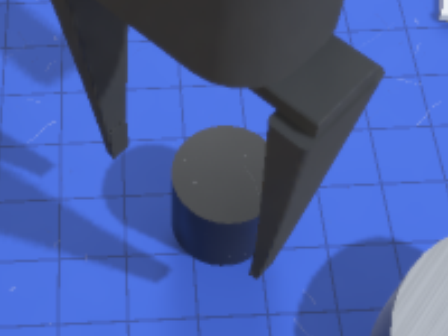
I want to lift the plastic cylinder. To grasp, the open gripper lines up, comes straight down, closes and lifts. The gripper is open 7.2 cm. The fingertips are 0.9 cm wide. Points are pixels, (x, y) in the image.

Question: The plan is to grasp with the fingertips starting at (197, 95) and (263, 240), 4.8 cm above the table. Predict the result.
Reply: The fingers miss it, and close on air.
